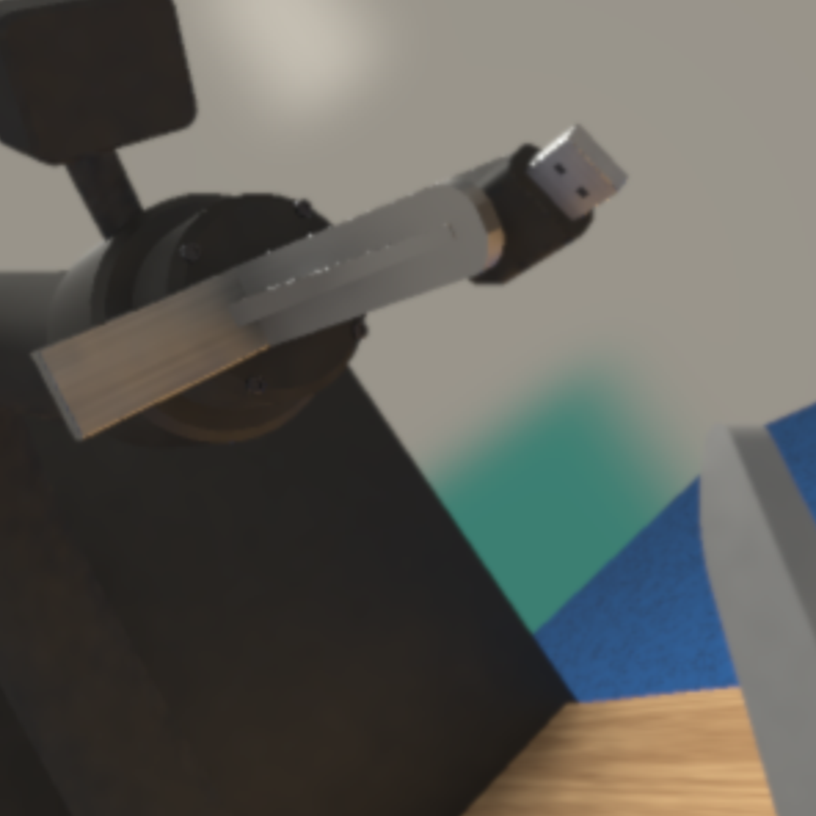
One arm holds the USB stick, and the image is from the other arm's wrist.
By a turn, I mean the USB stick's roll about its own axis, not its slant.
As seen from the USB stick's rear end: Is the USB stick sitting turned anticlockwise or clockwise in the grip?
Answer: Clockwise

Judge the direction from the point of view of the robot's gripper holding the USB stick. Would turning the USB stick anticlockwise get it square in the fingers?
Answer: Yes

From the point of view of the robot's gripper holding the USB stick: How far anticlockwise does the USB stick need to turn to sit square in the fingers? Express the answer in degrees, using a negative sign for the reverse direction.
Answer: 20

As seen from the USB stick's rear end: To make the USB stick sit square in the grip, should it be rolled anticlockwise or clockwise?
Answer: Anticlockwise
